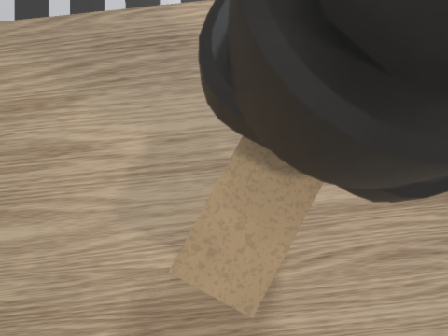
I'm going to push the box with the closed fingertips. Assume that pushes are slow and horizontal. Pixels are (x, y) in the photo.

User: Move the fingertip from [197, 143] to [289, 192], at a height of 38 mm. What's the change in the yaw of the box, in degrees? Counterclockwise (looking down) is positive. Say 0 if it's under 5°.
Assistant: -56
